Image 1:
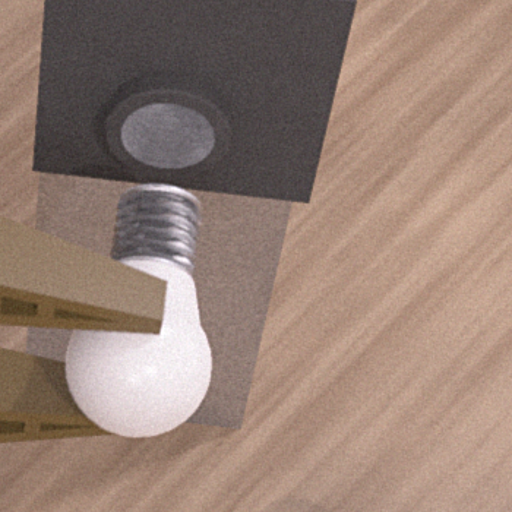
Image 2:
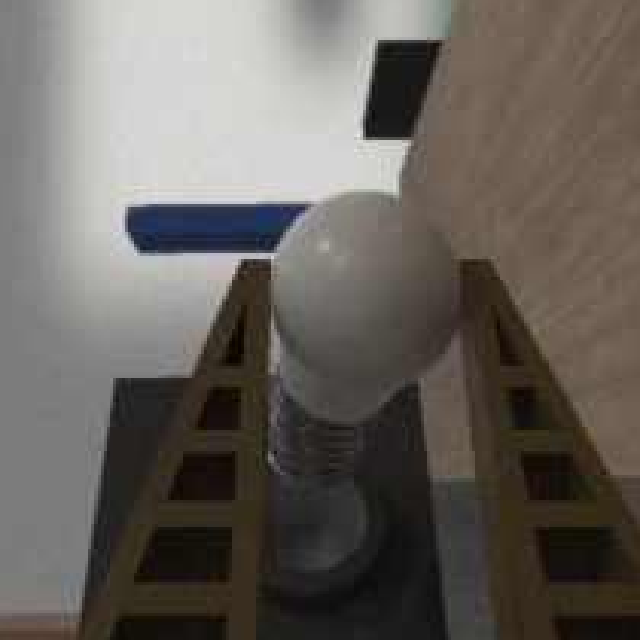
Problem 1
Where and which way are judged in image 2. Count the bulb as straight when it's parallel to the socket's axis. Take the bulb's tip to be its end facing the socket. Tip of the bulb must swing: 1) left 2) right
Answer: 2
